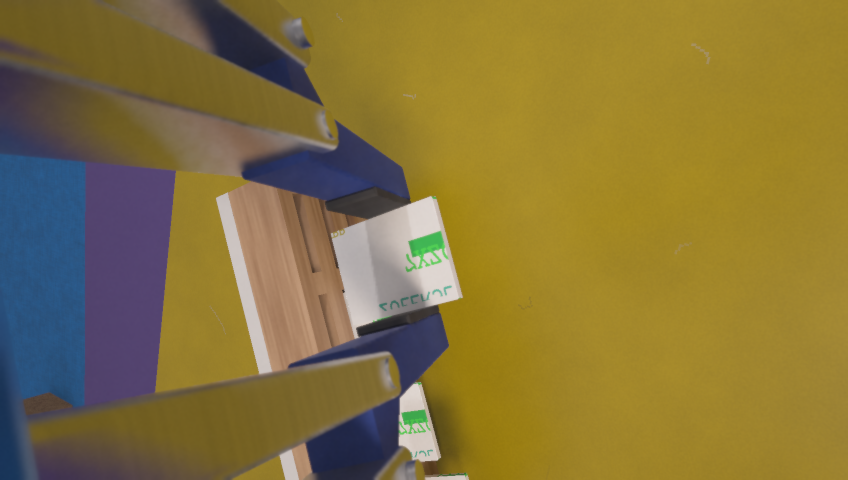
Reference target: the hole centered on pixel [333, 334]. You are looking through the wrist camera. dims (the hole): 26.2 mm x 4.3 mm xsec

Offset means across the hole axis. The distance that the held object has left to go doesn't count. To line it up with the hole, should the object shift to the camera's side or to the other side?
the other side
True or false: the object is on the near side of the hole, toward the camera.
True
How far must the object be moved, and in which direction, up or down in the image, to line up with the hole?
14.3 mm down
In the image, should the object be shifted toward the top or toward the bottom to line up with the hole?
Toward the bottom
